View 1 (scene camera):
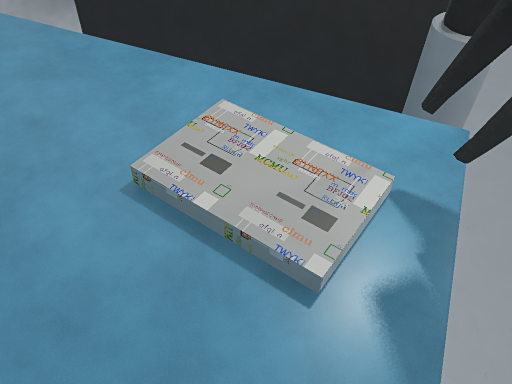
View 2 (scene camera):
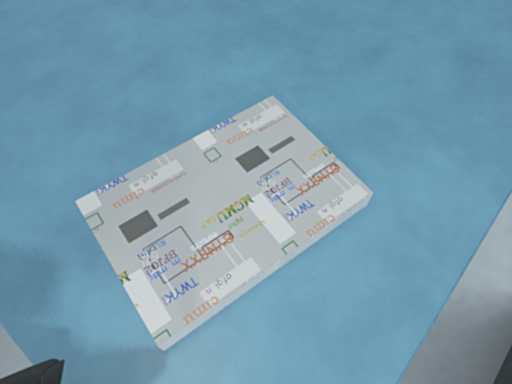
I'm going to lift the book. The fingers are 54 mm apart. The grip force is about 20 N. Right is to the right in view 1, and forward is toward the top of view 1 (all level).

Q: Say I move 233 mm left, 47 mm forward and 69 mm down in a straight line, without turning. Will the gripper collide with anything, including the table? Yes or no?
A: Yes
